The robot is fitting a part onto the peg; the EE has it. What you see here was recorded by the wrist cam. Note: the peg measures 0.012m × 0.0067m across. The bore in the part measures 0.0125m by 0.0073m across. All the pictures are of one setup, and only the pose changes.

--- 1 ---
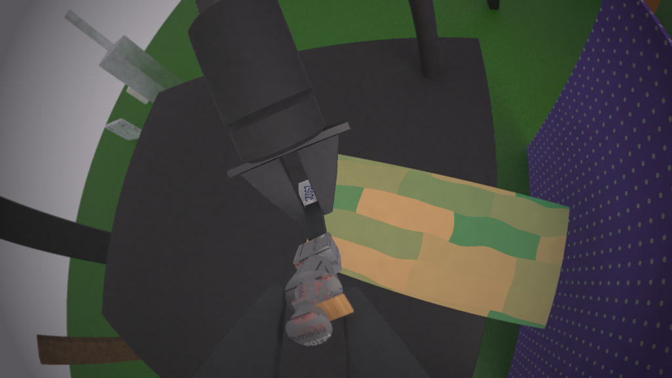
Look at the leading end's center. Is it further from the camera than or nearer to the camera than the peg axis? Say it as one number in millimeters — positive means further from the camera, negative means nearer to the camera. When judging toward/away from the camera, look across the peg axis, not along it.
0.1
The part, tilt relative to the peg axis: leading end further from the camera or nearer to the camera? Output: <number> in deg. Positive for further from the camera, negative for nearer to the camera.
20
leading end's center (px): (319, 250)

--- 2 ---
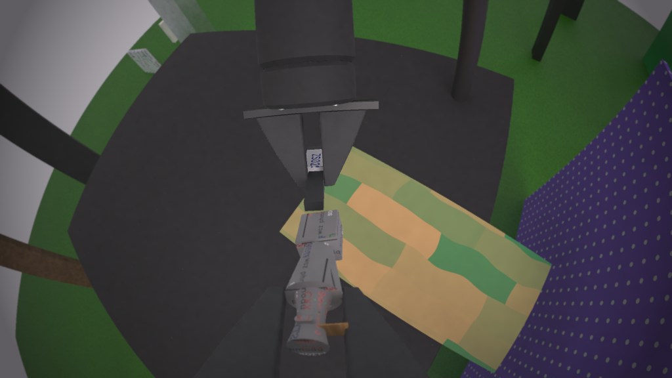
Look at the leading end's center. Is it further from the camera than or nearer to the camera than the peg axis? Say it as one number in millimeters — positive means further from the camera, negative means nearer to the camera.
2.6
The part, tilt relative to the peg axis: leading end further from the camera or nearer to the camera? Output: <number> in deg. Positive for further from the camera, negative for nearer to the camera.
-1
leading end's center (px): (322, 223)

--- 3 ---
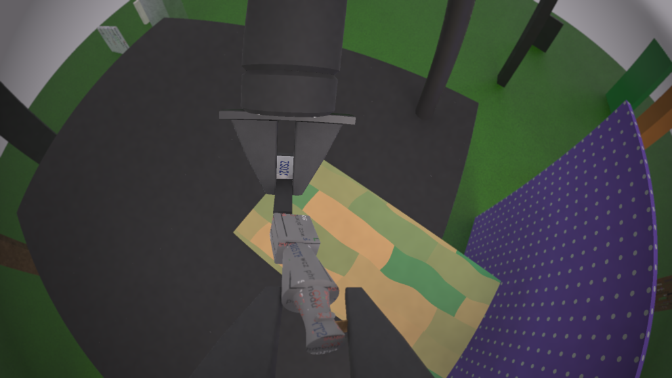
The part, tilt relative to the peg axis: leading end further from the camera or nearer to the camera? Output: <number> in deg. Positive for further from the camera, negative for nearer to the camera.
1
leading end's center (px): (289, 225)

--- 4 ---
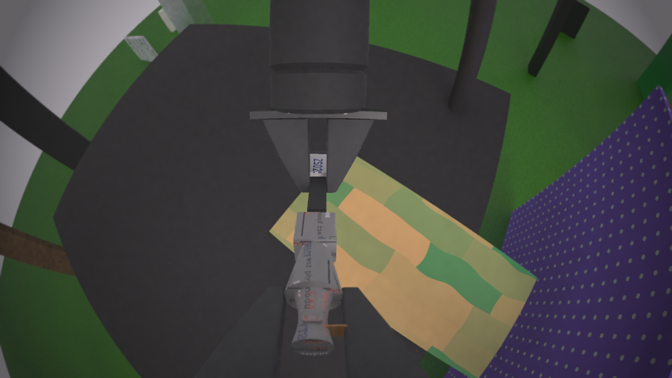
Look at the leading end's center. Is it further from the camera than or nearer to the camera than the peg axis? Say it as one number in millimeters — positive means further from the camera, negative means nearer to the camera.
0.0
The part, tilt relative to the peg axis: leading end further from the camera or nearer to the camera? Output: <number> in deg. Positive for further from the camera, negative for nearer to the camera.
0
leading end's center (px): (316, 223)

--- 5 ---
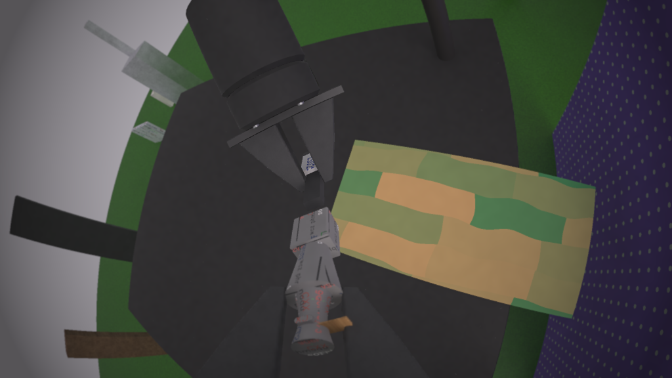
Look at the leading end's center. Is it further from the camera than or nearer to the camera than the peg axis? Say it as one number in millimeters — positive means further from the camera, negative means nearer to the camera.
3.7
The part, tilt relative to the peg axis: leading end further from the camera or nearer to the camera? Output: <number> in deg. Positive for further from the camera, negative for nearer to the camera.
-2
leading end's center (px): (316, 223)

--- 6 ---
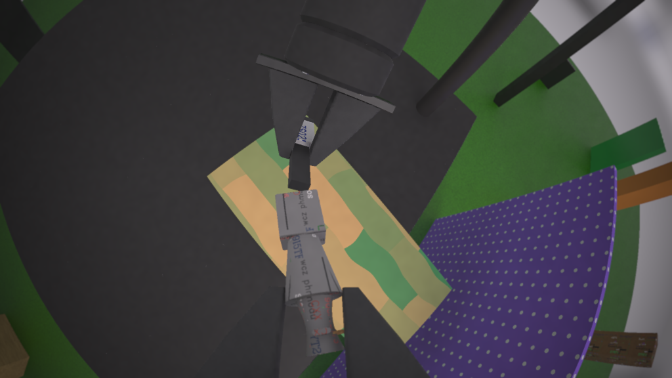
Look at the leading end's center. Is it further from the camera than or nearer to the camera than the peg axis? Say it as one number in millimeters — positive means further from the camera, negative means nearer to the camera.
-1.3
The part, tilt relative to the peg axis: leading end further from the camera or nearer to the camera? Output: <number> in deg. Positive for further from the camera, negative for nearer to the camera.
-13
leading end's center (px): (296, 200)

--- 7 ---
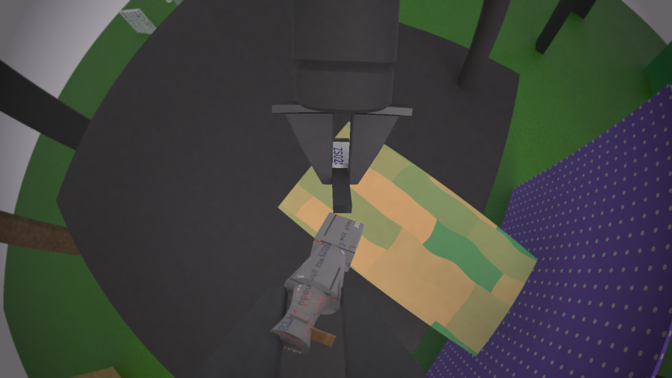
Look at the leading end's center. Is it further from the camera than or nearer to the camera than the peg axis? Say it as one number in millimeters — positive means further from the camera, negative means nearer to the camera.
0.2
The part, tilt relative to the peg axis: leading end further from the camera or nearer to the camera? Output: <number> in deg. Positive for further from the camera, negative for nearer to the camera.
12
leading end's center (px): (343, 228)

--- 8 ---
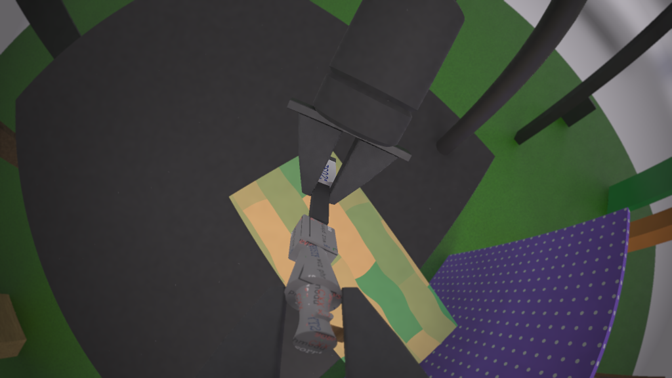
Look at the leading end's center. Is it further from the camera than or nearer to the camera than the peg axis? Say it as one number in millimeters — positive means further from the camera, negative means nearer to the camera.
-2.3
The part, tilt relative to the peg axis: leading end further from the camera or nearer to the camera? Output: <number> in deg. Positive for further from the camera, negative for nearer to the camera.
11
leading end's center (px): (312, 231)
